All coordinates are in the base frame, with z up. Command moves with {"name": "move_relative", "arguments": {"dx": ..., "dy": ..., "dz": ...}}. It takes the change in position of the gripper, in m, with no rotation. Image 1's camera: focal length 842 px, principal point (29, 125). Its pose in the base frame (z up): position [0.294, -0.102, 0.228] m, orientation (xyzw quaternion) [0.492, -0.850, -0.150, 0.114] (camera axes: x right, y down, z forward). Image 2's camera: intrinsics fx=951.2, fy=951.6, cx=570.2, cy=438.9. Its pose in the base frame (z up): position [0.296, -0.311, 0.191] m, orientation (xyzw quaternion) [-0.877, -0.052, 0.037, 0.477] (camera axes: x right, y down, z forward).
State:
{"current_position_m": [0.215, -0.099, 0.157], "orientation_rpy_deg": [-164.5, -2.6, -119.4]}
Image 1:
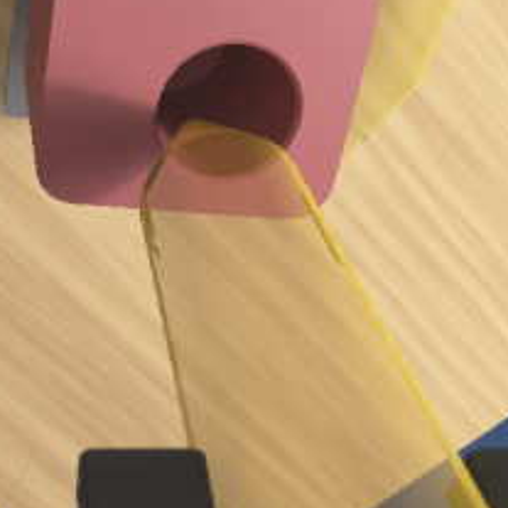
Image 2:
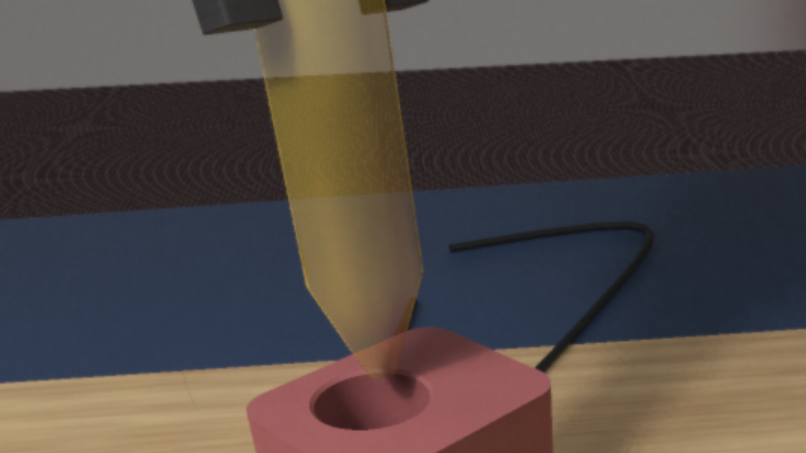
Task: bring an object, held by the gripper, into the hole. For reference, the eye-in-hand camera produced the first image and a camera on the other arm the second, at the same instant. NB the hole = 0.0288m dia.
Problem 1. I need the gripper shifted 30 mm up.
{"name": "move_relative", "arguments": {"dx": 0.000, "dy": 0.000, "dz": 0.030}}
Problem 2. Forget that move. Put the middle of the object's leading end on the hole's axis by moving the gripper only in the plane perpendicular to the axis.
{"name": "move_relative", "arguments": {"dx": -0.001, "dy": -0.008, "dz": 0.000}}
